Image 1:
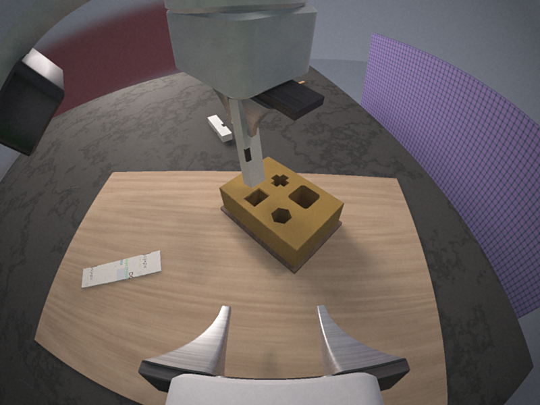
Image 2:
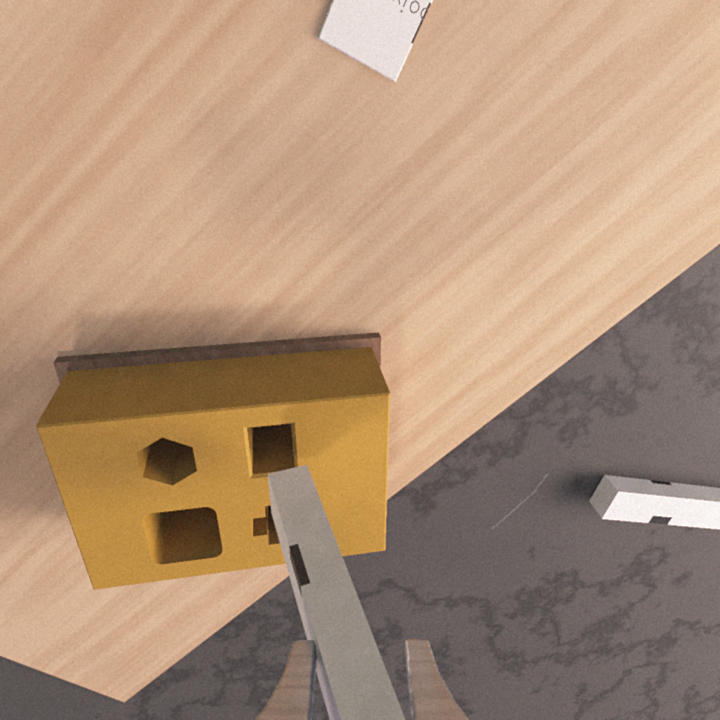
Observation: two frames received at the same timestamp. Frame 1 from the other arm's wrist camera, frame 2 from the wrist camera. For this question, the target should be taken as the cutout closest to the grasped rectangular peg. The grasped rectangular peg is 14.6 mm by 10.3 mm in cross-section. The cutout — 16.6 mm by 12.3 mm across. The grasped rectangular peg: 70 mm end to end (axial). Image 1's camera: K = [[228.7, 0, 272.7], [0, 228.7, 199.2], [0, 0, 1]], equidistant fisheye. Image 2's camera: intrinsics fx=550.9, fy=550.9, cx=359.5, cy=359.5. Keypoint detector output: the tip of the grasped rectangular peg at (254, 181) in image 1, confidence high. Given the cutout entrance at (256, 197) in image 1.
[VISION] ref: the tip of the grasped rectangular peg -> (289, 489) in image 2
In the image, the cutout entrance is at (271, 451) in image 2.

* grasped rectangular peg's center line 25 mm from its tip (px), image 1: (250, 154)

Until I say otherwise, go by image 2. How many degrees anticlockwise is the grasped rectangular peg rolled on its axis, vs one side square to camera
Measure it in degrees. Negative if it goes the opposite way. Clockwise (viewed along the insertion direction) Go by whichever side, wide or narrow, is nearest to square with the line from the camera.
-10

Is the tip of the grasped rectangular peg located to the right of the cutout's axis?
yes

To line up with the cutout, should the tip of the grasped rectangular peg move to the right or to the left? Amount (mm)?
left, 4.0 mm

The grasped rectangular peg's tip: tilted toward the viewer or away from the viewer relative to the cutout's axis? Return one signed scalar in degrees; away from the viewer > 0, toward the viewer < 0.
-4
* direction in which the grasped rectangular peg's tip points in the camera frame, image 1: [0.09, 0.78, 0.62]
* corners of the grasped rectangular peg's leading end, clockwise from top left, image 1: (243, 183), (257, 175), (265, 179), (251, 188)

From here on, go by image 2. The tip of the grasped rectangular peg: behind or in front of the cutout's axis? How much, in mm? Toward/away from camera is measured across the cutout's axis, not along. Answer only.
behind, 2.2 mm

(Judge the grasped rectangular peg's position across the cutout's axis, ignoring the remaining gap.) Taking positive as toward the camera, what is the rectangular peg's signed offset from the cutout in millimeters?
-2.2 mm
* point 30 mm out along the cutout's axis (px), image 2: (275, 530)

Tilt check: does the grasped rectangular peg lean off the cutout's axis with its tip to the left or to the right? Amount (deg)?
left, 10°

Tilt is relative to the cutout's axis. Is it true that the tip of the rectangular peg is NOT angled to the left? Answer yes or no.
no
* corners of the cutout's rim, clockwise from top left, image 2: (246, 429), (291, 425), (295, 471), (252, 476)
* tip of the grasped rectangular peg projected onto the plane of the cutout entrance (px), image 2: (286, 456)
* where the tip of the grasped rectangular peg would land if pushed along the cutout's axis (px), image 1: (255, 193)
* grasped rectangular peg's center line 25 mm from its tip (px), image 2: (314, 566)

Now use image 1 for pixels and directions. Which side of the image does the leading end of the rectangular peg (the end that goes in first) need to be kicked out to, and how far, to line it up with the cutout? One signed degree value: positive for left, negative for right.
3°

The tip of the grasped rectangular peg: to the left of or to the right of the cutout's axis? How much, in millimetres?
left, 0.6 mm
